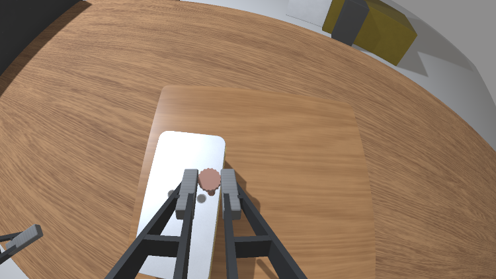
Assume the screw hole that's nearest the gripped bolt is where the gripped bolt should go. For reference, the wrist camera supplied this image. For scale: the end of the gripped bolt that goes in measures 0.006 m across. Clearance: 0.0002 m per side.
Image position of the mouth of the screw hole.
(201, 198)
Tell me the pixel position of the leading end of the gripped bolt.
(211, 192)
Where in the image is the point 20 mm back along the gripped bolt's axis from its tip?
(210, 185)
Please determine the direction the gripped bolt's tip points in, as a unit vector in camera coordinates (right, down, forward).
[0.03, 0.42, 0.91]
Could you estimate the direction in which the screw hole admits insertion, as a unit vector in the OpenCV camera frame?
[0.00, 0.44, 0.90]
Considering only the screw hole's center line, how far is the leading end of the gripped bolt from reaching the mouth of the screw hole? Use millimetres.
Can't tell exactly when looking along the axis: probably 6 to 24 mm. A side view would settle it.
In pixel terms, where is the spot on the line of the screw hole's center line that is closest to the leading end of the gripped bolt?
(201, 195)
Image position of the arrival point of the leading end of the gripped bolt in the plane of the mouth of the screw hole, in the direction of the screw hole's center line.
(211, 196)
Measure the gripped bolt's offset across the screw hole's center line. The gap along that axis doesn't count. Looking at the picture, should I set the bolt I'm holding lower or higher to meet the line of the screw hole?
lower
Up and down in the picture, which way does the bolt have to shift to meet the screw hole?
Down
